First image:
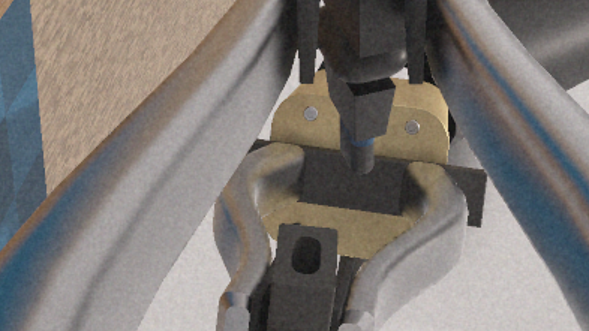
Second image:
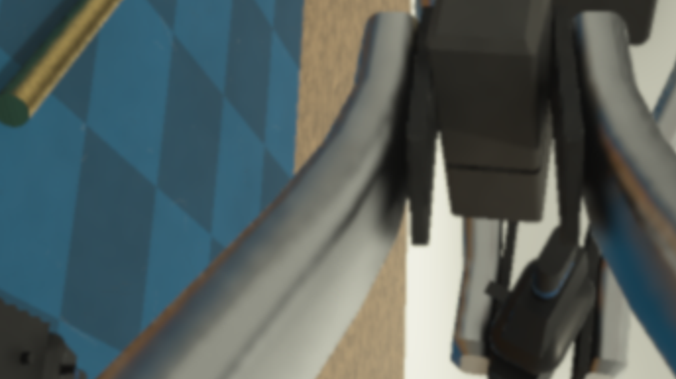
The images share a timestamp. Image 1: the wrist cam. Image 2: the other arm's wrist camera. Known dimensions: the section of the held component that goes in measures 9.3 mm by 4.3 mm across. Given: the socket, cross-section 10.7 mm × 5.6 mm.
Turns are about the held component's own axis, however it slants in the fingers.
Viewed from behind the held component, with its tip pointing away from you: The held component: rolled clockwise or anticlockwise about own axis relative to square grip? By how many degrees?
21° anticlockwise
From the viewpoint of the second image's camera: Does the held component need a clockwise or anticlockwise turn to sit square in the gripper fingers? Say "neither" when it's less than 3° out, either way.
anticlockwise
